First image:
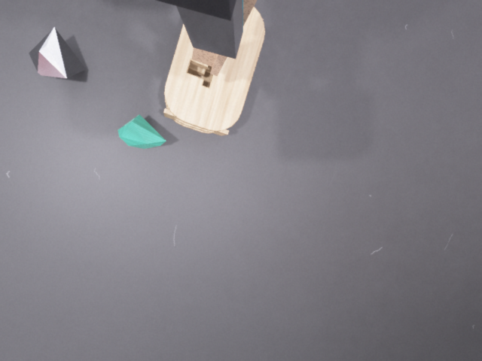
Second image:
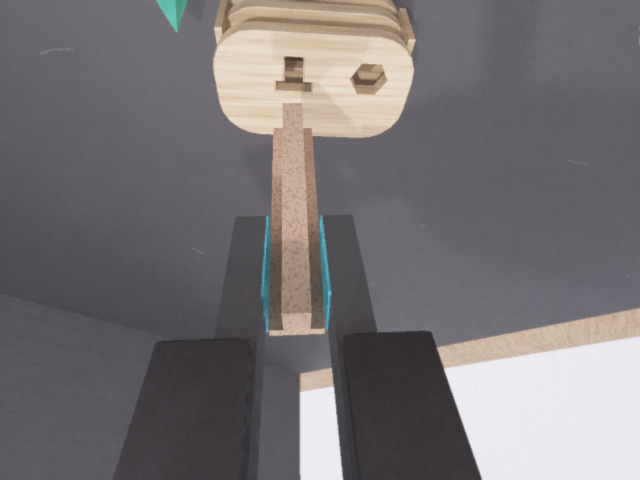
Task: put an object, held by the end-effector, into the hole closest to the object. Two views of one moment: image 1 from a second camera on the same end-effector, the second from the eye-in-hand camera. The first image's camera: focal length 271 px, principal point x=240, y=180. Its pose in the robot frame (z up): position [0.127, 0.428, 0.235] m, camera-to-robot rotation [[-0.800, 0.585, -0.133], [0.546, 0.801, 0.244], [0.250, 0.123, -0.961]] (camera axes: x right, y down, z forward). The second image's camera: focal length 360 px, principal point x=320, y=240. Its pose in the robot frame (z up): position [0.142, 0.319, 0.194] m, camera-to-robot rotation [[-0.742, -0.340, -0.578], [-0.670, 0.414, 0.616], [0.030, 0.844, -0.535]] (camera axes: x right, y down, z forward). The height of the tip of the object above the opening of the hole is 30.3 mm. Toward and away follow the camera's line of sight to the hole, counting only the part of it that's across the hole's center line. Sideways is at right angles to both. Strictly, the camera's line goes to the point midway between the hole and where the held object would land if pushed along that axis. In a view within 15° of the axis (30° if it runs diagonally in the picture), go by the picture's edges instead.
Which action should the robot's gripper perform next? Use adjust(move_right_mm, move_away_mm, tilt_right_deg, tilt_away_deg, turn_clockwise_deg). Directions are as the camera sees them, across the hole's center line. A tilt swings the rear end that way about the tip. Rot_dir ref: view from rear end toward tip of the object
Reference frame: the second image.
adjust(0.2, -0.4, -1, 2, 2)
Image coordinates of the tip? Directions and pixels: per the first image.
x=207, y=57
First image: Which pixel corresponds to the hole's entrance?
x=201, y=71
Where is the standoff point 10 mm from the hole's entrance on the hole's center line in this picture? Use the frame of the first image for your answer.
x=202, y=66
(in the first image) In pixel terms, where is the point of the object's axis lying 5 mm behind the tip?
x=208, y=54
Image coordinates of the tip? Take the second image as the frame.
x=292, y=120
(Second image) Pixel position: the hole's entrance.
x=293, y=75
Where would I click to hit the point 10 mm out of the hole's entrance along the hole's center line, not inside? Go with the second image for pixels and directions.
x=293, y=89
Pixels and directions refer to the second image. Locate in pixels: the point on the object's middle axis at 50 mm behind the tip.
x=294, y=214
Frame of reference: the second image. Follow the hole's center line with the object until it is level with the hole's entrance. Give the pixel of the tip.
x=293, y=76
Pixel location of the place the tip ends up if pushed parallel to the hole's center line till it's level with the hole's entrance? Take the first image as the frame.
x=201, y=71
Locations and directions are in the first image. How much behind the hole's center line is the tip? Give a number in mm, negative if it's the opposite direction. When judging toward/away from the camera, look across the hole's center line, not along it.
-0.2
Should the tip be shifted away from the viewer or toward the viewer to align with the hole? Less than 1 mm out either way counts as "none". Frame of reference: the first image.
none
